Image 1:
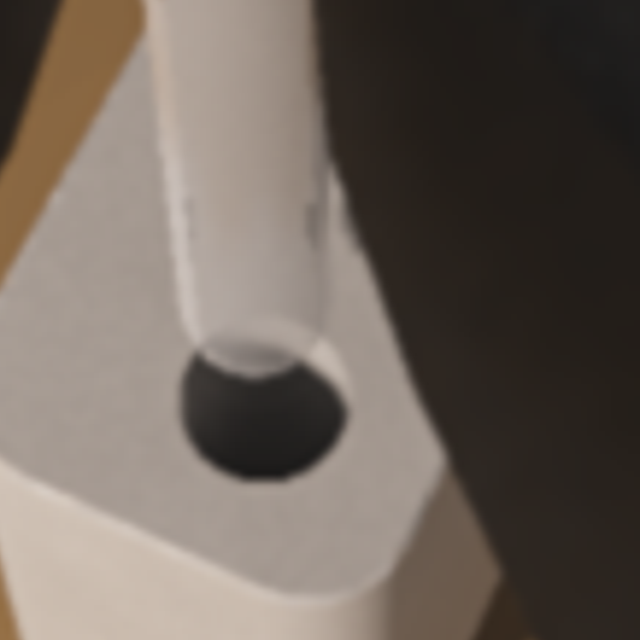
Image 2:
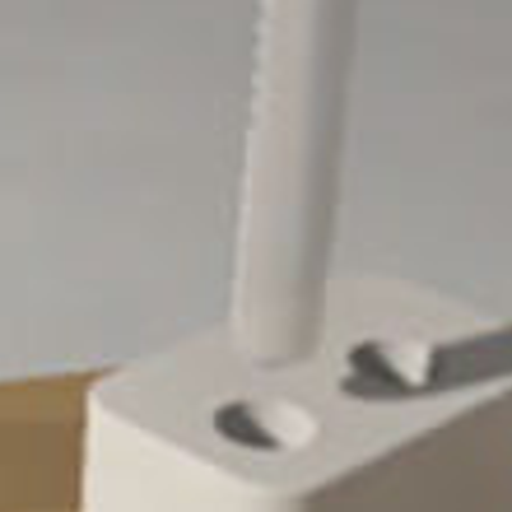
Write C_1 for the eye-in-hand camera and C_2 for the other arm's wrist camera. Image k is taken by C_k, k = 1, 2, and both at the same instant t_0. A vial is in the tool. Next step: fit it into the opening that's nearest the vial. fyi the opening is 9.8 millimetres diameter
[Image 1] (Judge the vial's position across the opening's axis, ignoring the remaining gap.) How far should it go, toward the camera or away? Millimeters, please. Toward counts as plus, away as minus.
+2 mm
